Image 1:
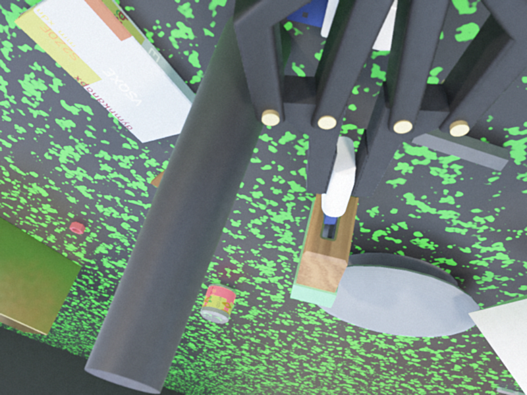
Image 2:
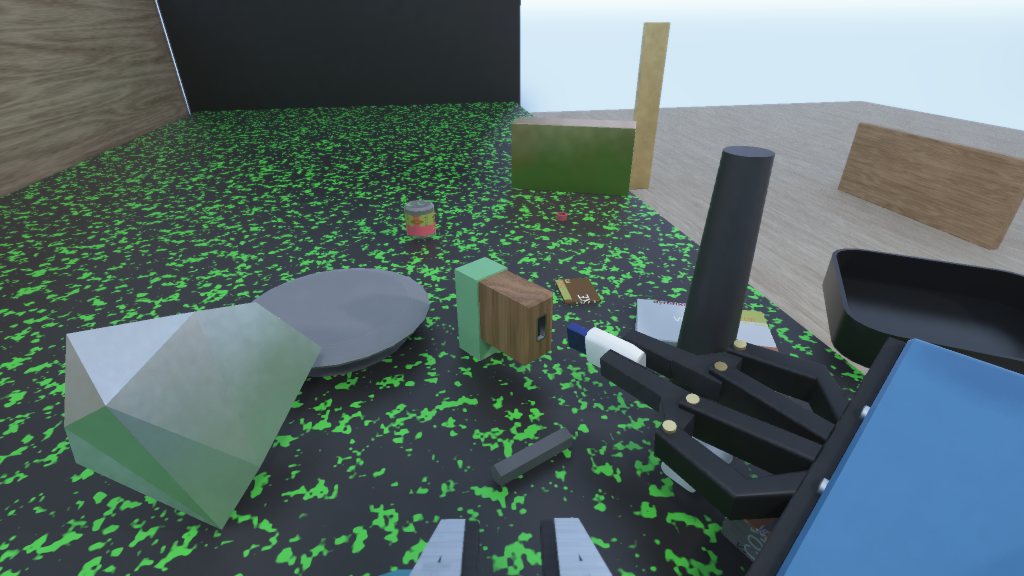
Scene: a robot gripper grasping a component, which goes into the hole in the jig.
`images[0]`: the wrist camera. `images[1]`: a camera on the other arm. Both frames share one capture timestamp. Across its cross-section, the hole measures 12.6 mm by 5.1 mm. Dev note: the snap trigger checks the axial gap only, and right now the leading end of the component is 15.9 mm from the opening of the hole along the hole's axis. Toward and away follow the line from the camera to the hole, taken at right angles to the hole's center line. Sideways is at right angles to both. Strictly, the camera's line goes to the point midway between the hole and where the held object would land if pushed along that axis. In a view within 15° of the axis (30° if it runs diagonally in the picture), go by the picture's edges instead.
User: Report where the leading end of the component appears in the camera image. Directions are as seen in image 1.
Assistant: [329, 211]

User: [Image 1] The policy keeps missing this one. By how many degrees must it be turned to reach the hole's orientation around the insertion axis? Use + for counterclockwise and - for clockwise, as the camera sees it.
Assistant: -11°

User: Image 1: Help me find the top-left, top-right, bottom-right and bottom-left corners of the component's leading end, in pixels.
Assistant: [323, 198], [334, 198], [335, 224], [323, 224]

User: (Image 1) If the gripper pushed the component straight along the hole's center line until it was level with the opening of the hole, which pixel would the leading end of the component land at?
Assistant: [323, 229]

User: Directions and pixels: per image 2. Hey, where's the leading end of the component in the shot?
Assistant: [570, 334]

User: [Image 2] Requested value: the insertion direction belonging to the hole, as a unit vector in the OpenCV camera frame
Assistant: [-0.69, -0.34, 0.64]

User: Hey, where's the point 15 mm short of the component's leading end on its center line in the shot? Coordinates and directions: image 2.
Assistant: [596, 347]

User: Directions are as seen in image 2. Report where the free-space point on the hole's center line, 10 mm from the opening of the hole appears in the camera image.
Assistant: [557, 336]

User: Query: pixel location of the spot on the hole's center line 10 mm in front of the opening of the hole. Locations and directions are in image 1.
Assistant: [334, 214]

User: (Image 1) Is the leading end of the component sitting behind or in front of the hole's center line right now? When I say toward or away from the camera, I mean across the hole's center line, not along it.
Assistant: in front

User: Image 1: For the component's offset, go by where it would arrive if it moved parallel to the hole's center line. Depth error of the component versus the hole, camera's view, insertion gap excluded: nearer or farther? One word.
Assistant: nearer

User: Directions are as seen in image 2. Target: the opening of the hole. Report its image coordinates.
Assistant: [541, 327]

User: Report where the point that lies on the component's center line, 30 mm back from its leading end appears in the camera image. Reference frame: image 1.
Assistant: [340, 168]

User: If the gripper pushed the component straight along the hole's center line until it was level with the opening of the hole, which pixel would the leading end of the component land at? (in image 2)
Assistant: [545, 321]

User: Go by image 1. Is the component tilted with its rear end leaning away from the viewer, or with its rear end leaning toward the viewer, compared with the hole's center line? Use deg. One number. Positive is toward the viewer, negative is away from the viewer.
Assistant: +1

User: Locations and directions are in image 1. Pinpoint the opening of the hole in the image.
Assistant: [330, 225]
